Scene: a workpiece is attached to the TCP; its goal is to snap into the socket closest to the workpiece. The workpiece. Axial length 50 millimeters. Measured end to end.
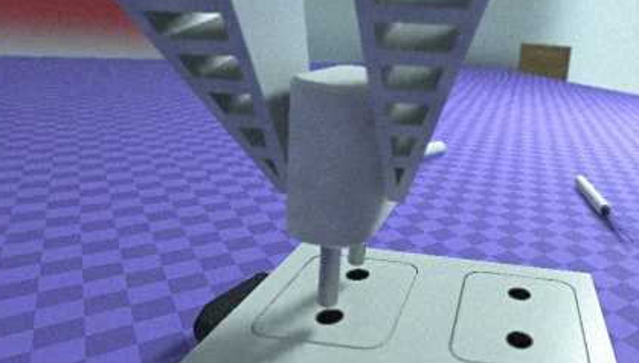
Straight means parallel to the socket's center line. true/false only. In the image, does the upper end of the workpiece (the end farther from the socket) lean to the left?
false
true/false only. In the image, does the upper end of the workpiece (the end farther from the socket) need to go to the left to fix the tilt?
true
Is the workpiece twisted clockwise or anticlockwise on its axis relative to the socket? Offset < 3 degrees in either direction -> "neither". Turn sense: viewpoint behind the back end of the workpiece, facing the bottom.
neither
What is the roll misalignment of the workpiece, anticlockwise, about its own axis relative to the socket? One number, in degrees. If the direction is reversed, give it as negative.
0
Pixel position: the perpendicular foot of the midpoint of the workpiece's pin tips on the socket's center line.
(344, 279)
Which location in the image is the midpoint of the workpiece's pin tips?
(343, 281)
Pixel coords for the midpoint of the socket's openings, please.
(344, 293)
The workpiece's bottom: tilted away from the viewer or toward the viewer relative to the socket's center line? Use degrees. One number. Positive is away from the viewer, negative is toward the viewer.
1
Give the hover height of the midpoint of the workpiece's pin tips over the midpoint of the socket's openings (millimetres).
4 mm
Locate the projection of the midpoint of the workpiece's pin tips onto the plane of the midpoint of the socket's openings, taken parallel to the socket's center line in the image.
(343, 296)
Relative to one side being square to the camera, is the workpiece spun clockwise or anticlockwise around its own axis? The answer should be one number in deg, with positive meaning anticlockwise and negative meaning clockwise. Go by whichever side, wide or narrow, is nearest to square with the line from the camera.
-18
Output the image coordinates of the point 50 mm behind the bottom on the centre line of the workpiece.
(357, 75)
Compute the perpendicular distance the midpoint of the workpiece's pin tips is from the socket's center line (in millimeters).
1 mm
